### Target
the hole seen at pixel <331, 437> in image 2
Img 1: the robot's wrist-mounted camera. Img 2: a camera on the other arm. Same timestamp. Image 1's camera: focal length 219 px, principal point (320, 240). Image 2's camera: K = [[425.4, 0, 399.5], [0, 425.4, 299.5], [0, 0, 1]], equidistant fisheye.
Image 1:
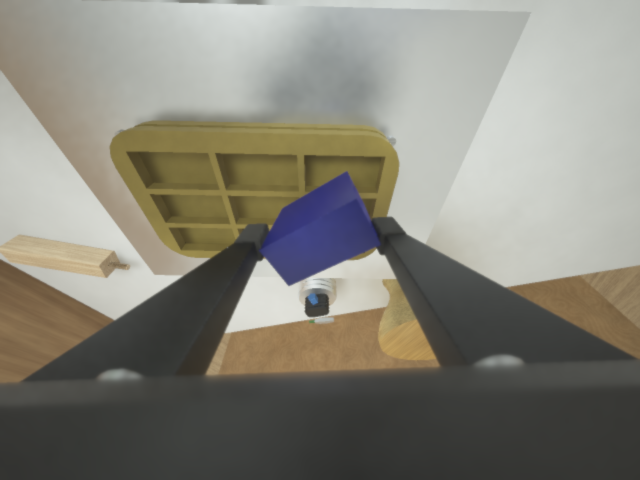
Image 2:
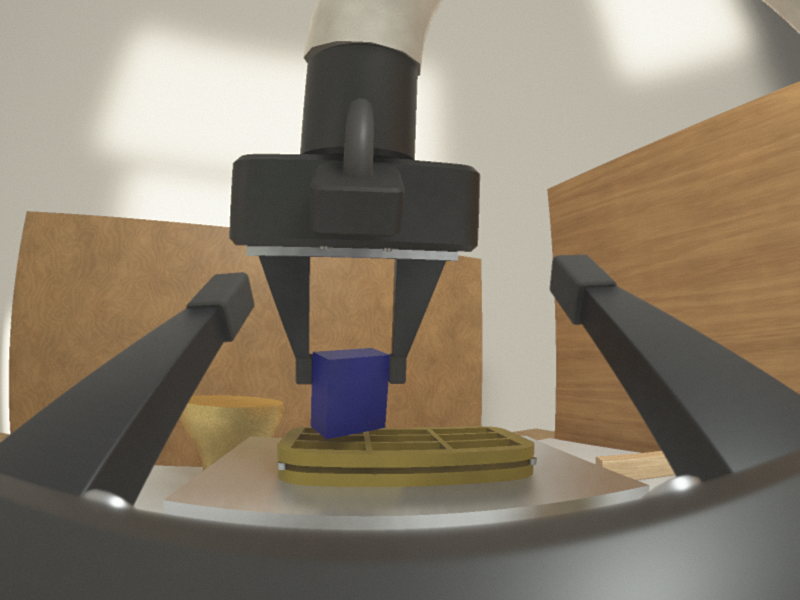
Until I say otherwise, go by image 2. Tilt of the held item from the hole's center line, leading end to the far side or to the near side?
far side
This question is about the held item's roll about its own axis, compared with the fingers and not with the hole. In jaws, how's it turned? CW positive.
-27°
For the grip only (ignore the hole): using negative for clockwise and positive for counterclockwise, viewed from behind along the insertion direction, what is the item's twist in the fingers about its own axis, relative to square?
27°
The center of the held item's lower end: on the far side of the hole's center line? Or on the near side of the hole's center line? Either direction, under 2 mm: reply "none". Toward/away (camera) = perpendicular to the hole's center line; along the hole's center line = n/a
near side
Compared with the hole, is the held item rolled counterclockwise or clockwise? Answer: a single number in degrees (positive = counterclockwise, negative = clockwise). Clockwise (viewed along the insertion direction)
32
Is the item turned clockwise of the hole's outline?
No.
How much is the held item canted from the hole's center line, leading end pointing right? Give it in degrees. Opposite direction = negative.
-2
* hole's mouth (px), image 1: (339, 212)
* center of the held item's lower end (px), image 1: (322, 205)
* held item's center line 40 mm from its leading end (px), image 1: (319, 237)
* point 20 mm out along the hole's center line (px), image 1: (341, 232)
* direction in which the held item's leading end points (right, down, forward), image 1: [0.04, -0.47, 0.88]
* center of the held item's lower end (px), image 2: (348, 427)
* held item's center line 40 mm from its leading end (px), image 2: (351, 366)
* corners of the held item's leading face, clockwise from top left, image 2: (310, 426), (367, 417), (385, 427), (326, 439)
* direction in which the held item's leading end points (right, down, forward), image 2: [-0.07, 0.99, 0.09]
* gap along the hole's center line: 9.1 mm
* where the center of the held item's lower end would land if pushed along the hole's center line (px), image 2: (348, 441)
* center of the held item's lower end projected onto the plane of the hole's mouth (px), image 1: (322, 197)
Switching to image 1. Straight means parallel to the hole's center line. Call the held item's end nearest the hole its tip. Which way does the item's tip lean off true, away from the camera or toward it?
Away
